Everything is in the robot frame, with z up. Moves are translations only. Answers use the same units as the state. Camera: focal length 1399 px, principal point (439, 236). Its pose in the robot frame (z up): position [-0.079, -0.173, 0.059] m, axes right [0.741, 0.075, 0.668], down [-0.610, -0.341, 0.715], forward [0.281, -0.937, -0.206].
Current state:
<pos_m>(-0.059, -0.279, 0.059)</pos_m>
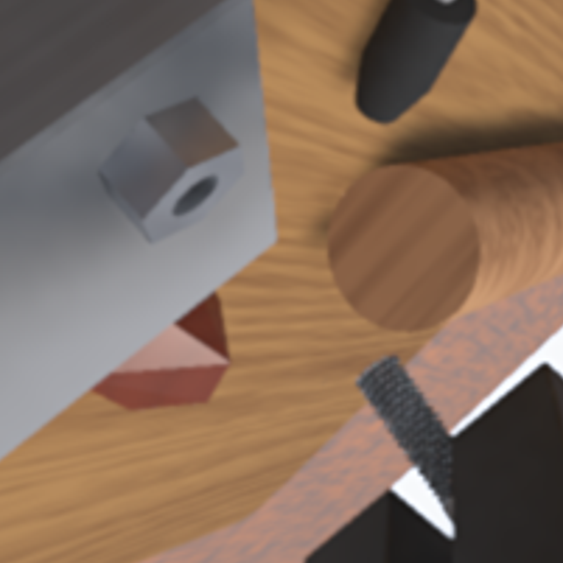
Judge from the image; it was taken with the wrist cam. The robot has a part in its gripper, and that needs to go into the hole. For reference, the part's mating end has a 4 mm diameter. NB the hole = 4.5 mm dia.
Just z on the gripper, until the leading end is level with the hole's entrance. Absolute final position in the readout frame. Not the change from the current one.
(-0.059, -0.279, 0.040)
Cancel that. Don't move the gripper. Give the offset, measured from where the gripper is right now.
(0.000, 0.000, 0.000)
